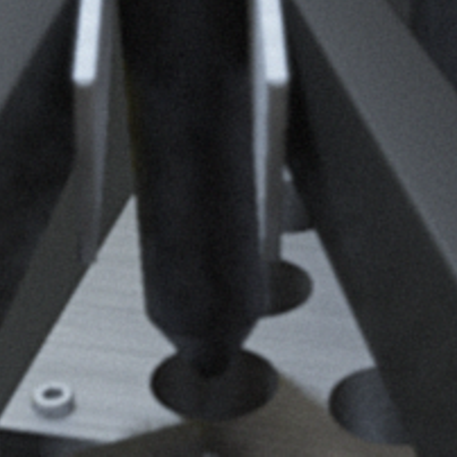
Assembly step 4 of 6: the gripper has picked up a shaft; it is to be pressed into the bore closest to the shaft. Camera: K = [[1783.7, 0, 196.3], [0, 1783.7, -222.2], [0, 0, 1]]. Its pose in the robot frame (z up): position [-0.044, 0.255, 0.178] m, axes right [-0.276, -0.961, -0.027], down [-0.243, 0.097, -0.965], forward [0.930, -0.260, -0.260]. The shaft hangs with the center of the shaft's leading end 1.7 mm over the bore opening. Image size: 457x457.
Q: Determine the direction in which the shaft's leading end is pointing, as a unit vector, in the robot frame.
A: [-0.03, -0.04, -1.00]

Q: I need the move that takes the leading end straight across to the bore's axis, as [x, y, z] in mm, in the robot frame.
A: [0.1, -0.3, 0.0]

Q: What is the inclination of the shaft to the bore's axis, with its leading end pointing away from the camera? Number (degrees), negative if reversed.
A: -1

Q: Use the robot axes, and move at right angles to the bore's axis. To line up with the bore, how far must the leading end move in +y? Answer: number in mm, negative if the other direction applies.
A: -0.3

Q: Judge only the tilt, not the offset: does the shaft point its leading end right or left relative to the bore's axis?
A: right

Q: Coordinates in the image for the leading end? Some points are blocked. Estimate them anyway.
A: x=212, y=370

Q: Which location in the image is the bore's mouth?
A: x=214, y=381

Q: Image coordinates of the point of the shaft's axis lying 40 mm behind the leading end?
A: x=188, y=78

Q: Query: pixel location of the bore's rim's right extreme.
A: x=279, y=379

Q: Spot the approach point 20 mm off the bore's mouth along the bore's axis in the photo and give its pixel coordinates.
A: x=210, y=239

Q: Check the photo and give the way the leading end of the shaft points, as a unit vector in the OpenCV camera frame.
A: [0.07, 0.97, 0.25]

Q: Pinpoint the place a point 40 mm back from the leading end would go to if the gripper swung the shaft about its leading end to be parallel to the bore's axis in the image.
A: x=203, y=79

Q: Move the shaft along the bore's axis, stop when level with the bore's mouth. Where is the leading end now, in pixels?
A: x=212, y=381

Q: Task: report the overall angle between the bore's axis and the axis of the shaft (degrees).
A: 3 deg
